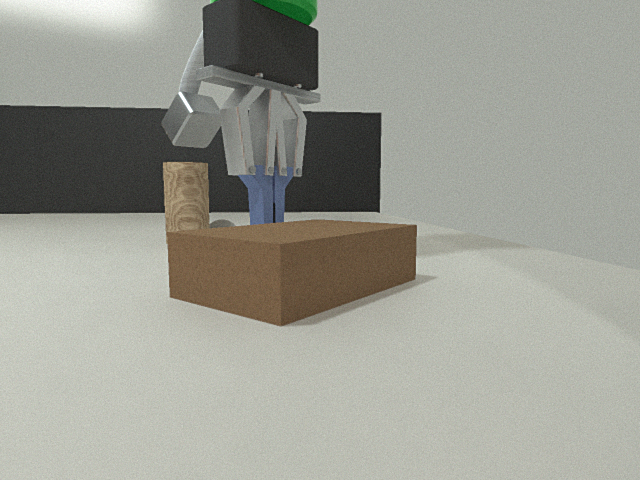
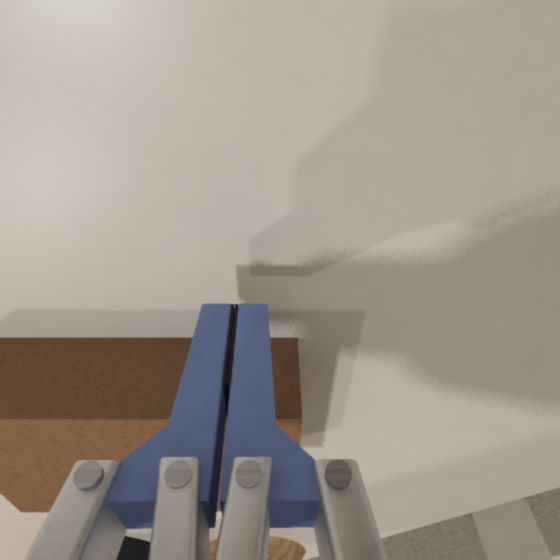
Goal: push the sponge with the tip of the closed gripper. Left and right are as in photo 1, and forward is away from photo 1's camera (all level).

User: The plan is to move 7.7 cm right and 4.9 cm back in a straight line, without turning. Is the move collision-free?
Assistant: No.
